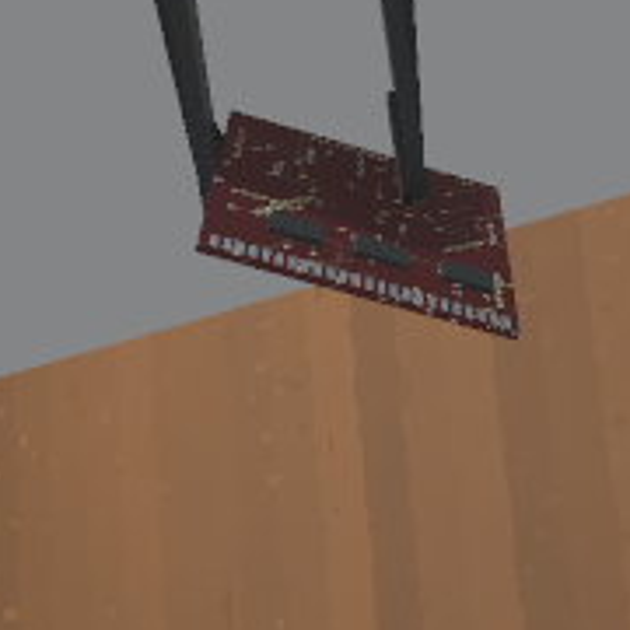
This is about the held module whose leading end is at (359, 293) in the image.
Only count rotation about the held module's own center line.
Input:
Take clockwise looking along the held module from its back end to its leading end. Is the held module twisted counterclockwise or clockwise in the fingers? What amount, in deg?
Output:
25° counterclockwise
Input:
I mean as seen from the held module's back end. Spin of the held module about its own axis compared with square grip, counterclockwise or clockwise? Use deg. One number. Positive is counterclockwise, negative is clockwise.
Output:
25
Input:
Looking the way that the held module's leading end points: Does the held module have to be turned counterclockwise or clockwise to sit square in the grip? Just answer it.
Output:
clockwise
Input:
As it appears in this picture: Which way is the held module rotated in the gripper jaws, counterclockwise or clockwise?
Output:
clockwise
